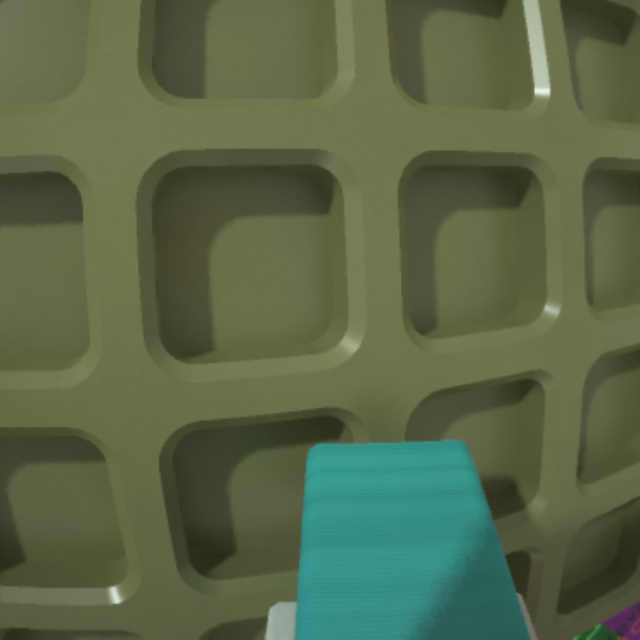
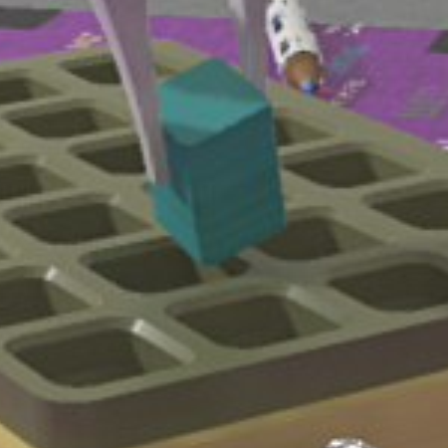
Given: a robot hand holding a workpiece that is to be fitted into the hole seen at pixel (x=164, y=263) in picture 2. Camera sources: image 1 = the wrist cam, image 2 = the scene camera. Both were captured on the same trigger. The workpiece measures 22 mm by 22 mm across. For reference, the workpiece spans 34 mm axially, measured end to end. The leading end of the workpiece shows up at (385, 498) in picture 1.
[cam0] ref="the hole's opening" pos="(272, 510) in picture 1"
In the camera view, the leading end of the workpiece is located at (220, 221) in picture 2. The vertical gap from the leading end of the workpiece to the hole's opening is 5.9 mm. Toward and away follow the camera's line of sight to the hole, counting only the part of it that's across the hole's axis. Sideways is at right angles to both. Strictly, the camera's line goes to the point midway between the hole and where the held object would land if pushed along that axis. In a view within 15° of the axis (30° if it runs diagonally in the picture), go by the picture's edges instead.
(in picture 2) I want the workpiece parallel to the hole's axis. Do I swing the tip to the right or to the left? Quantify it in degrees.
6° left
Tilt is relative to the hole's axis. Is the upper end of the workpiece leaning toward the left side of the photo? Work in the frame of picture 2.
Yes
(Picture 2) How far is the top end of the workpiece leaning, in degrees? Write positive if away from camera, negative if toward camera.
-23°
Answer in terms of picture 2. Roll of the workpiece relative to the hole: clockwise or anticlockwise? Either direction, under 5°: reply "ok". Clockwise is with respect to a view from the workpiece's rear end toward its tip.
ok
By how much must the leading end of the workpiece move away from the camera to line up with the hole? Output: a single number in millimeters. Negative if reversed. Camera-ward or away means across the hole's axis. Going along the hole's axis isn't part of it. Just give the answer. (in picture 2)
-9.7
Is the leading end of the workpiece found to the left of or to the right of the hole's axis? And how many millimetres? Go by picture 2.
12.2 mm right
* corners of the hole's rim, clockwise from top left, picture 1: (168, 436), (357, 415), (362, 563), (194, 590)
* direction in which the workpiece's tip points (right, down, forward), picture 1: [0.00, -0.27, 0.96]
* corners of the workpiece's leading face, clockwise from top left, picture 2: (153, 218), (234, 176), (288, 225), (206, 269)
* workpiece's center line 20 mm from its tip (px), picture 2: (209, 151)
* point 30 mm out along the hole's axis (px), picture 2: (161, 128)
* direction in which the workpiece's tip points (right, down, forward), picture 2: [0.18, 0.76, 0.63]
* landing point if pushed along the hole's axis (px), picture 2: (221, 247)
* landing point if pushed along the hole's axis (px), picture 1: (371, 481)
